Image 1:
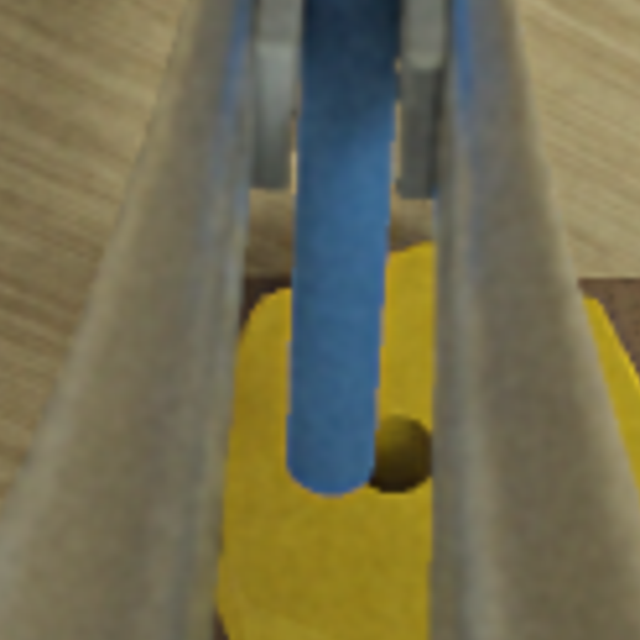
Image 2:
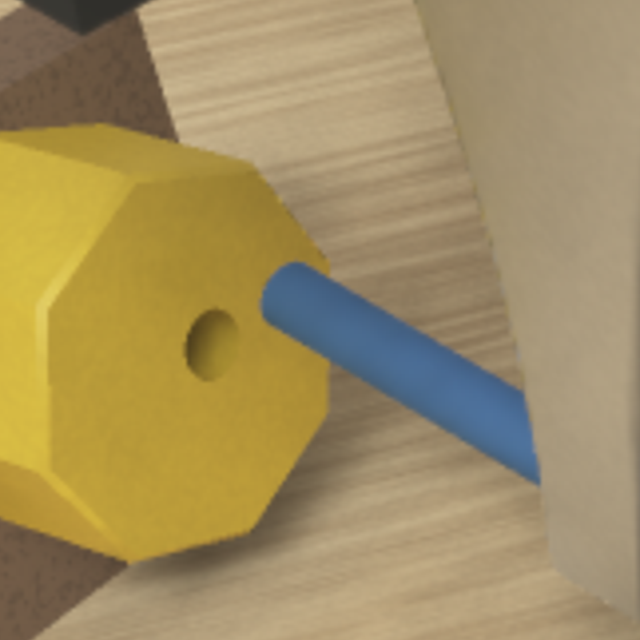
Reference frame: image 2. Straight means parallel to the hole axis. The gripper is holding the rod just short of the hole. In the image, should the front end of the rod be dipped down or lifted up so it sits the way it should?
down
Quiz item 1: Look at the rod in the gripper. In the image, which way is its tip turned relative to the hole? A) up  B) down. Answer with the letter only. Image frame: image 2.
A
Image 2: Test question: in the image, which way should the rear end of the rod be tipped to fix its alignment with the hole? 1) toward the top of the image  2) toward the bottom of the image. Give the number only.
1
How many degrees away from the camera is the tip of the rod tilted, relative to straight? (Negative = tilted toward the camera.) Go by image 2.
-5°
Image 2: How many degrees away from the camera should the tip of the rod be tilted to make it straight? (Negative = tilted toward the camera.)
5°
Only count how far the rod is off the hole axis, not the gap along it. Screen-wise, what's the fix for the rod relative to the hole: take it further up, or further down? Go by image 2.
Take it further down on the screen.
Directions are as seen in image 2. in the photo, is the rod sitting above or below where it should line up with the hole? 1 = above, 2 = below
1
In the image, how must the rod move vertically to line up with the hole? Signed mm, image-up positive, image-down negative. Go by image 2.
-5.4 mm
